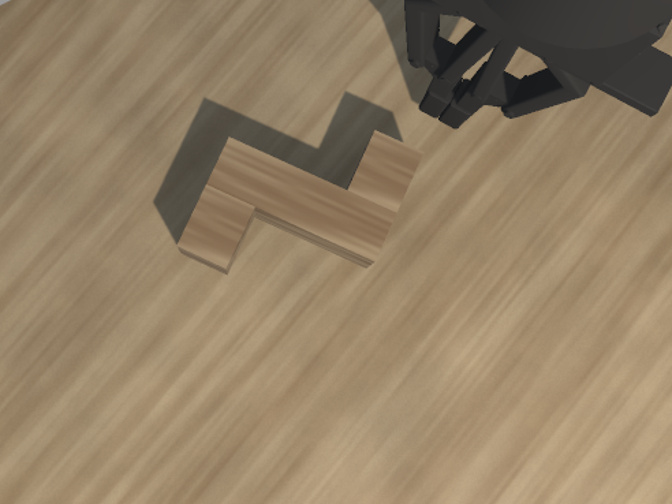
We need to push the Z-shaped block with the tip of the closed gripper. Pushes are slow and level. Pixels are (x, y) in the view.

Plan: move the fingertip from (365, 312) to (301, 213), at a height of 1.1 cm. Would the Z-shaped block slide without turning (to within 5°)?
No.
